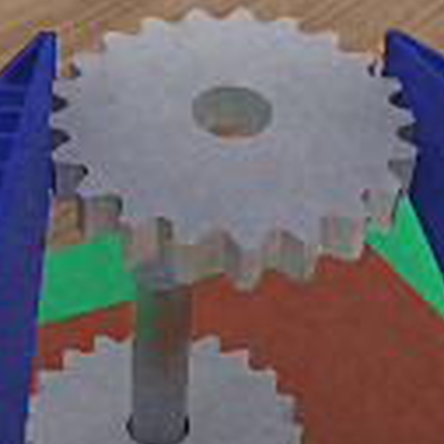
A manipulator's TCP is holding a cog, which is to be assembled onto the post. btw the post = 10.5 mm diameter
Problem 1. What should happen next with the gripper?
Tilt the cog's tail end 8 deg to the far side, pivoting on its bottom. Shift the cog 9.7 mm left. Then slide it straight on.
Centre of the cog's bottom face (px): (229, 150)
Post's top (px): (162, 270)
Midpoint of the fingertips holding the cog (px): (221, 80)
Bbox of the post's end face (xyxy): [131, 250, 194, 290]
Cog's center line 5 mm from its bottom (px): (231, 125)
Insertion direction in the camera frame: [0.00, 0.90, 0.43]
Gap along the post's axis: 24.9 mm
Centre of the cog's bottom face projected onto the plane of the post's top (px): (220, 274)
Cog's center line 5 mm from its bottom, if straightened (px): (230, 122)
